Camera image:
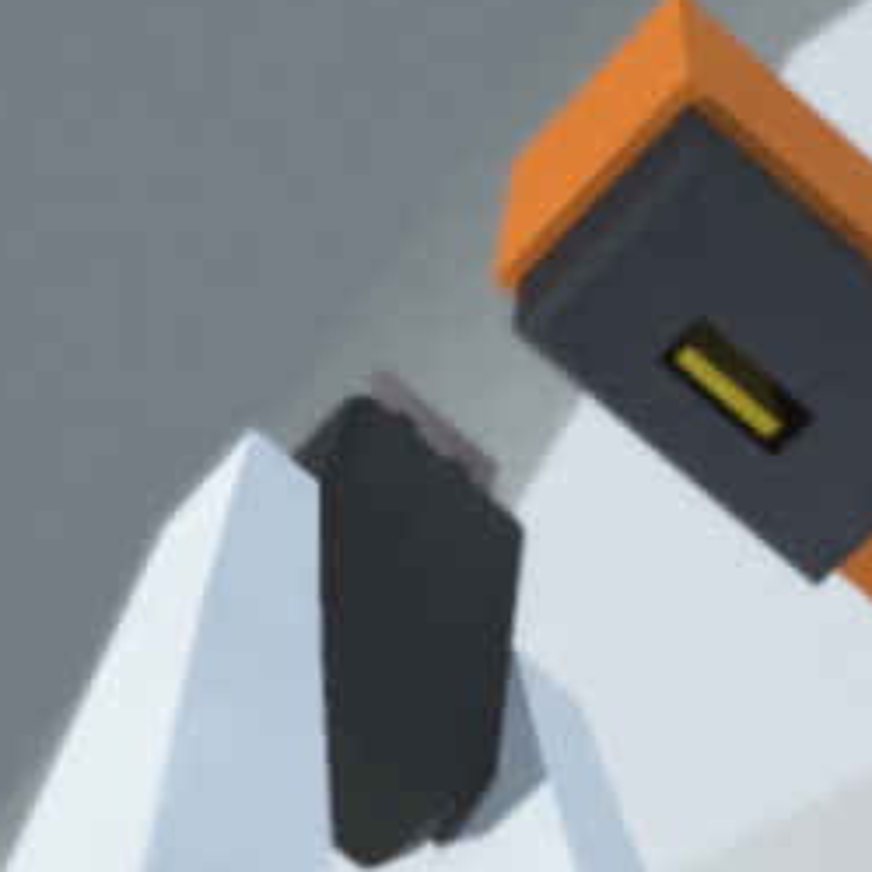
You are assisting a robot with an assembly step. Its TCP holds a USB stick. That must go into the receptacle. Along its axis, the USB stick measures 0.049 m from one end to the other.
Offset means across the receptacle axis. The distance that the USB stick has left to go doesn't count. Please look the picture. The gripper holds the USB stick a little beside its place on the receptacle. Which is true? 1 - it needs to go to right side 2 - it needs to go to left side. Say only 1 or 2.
1

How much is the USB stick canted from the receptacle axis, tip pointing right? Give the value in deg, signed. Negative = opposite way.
0.6

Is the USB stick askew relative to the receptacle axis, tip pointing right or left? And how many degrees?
0.6° right

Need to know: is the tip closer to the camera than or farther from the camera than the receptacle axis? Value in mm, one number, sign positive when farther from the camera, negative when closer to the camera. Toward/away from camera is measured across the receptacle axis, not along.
2.4

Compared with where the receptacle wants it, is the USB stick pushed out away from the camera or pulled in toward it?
Pushed out

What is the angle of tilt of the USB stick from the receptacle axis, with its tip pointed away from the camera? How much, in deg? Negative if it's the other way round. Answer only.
-0.3

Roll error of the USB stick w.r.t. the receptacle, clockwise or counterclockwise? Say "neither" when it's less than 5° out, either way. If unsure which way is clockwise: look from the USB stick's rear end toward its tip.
neither

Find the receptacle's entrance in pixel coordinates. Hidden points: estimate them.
(736, 388)

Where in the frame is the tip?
(421, 433)

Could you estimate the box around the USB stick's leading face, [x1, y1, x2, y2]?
[343, 363, 499, 502]

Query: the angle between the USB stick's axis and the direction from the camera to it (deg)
24.4

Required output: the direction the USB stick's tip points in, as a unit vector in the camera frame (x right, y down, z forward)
[0.14, -0.34, 0.93]

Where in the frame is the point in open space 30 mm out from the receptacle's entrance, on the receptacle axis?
(760, 564)

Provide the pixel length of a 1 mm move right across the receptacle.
13.1

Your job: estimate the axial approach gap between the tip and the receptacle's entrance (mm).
6.7

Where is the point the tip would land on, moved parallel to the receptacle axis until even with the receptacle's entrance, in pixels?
(428, 399)
